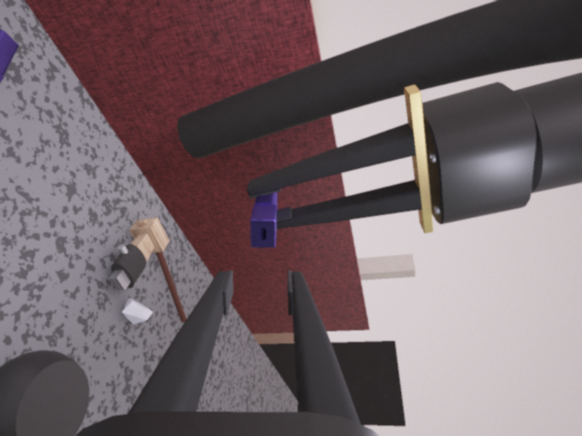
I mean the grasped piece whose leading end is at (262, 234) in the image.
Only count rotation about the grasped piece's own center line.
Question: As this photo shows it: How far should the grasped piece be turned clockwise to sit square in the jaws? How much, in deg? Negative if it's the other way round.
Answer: -18
